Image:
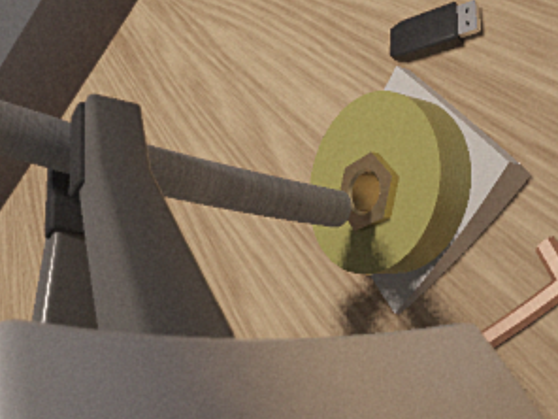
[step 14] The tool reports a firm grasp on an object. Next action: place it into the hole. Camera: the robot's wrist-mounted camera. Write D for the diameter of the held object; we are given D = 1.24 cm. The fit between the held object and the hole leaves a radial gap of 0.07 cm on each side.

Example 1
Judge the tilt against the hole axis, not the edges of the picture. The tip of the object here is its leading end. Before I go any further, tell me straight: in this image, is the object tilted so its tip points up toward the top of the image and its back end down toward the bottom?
No
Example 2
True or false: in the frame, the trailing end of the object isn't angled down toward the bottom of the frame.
True
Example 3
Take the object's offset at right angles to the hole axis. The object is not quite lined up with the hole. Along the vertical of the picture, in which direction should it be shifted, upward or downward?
Upward
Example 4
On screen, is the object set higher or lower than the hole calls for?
lower
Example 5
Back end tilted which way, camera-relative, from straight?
Toward the camera.
